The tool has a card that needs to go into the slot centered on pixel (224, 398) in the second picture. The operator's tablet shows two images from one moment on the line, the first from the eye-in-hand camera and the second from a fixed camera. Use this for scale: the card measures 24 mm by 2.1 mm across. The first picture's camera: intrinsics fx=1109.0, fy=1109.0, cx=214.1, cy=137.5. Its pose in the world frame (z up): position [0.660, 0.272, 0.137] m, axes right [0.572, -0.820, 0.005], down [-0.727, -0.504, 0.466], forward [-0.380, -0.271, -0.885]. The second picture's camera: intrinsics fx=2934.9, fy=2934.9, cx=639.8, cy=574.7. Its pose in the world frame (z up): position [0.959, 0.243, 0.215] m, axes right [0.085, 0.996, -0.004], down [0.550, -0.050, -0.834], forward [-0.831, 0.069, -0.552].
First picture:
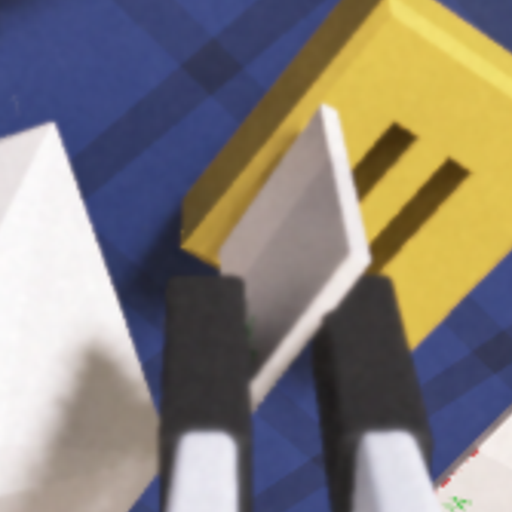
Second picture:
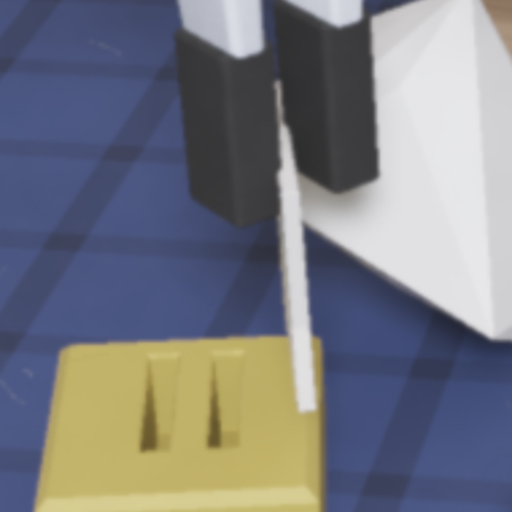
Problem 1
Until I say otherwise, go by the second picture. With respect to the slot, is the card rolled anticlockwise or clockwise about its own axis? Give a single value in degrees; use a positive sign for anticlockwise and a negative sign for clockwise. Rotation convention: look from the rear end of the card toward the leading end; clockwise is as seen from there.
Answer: 5
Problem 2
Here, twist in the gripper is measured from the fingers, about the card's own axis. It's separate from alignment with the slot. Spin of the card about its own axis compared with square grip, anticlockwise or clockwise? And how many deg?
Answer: clockwise, 30 deg
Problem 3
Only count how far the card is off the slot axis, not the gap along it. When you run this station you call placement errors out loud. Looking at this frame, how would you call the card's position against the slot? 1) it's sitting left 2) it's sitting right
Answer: 2
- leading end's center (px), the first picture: (275, 182)
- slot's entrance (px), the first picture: (342, 203)
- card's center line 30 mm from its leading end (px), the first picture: (292, 332)
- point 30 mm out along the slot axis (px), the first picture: (372, 351)
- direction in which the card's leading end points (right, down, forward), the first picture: [-0.01, -0.47, 0.88]
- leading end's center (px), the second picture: (300, 367)
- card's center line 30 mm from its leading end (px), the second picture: (284, 166)
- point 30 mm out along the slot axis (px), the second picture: (206, 199)
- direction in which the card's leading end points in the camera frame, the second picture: [0.00, 0.83, 0.55]
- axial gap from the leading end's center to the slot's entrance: 4.0 mm
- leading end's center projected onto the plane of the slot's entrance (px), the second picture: (302, 392)
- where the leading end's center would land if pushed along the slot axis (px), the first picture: (274, 166)
